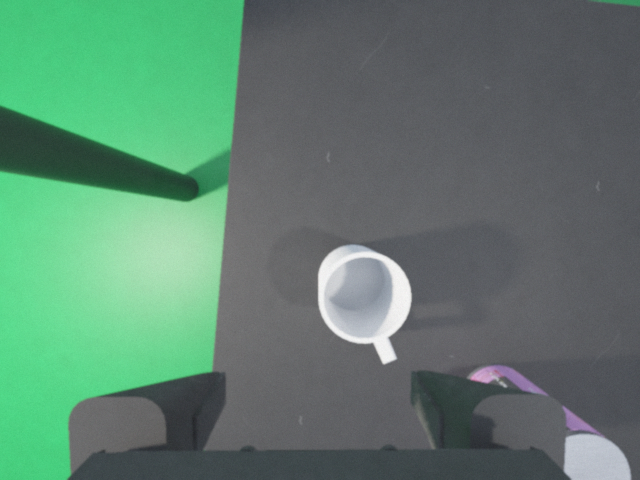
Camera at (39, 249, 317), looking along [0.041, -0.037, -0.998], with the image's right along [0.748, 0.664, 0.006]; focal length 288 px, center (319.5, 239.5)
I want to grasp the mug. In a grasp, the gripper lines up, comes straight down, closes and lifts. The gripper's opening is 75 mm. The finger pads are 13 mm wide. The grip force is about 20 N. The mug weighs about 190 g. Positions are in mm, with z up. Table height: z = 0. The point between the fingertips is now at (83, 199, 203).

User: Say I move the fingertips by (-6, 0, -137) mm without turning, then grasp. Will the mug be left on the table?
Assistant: No.

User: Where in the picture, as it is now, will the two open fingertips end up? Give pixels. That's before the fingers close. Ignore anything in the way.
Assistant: (270, 295) and (355, 294)

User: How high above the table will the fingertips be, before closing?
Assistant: 65 mm

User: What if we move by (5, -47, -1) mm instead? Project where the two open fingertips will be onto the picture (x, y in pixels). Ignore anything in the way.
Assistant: (163, 476) and (343, 474)

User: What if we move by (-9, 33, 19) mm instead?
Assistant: (252, 331) and (474, 330)

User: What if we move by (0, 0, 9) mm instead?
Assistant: (218, 400) and (417, 399)

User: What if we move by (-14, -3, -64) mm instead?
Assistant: (238, 319) and (357, 318)

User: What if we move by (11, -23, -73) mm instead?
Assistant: (251, 360) and (363, 360)

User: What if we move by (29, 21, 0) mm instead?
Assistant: (314, 395) and (497, 394)

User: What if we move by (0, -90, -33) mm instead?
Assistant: (135, 476) and (276, 475)

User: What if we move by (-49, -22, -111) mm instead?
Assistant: (205, 287) and (300, 287)
